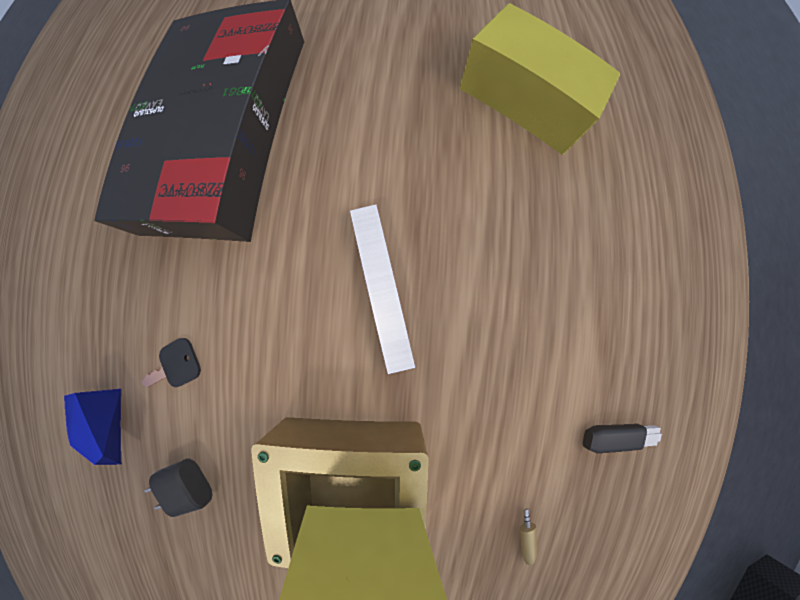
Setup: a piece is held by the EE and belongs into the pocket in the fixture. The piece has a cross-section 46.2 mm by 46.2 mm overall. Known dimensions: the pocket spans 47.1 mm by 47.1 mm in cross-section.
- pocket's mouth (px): (340, 524)
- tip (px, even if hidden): (363, 549)
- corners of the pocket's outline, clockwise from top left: (284, 474), (395, 480), (394, 565), (294, 558)
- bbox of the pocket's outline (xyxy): [284, 474, 395, 565]
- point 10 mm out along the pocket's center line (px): (337, 537)
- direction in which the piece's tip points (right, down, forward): [-0.08, 0.02, 1.00]
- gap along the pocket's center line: 4.4 mm
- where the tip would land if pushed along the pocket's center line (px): (363, 544)
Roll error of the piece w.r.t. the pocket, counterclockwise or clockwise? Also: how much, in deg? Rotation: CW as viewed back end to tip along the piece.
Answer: 2 deg clockwise
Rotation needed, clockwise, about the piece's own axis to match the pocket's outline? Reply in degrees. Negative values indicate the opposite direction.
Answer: -2
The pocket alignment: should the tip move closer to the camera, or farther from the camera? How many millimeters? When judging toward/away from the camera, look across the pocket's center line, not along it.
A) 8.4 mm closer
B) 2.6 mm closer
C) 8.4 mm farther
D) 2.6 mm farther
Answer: A
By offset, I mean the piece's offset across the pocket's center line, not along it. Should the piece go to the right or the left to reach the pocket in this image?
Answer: The left
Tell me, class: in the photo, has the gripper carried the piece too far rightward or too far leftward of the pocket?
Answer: It has carried it too far rightward.
